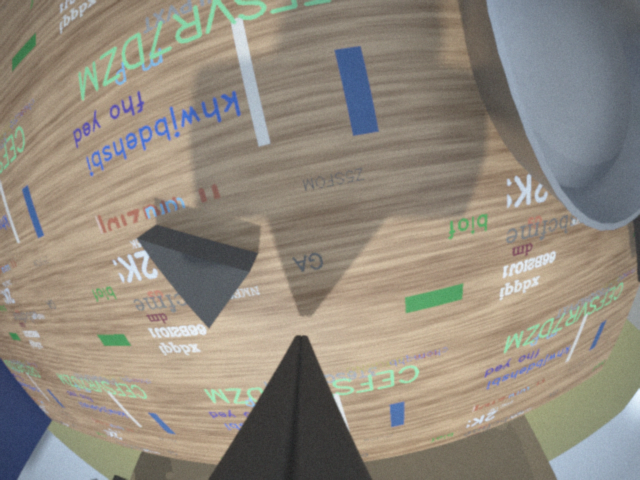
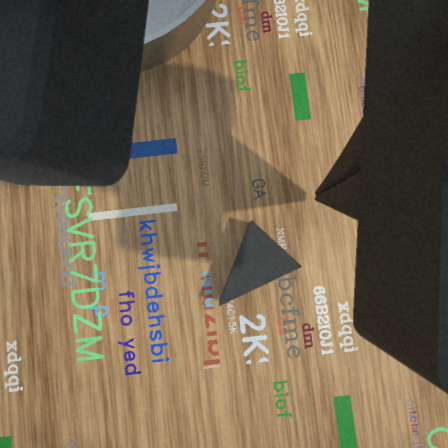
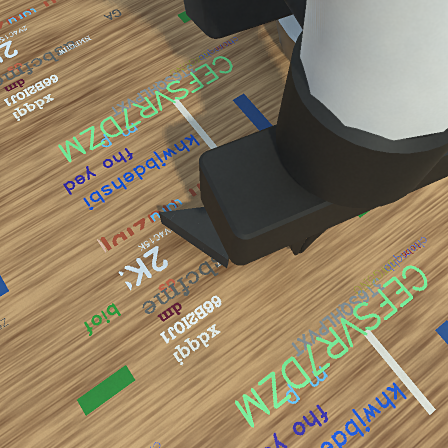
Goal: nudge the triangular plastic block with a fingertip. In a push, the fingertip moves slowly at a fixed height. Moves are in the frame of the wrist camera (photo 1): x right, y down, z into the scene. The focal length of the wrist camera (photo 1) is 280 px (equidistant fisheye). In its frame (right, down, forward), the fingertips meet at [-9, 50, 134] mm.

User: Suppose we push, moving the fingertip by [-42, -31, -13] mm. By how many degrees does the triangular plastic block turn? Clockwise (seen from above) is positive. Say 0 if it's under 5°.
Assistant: 0

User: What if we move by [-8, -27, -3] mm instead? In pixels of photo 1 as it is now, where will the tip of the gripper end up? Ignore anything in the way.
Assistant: [284, 287]
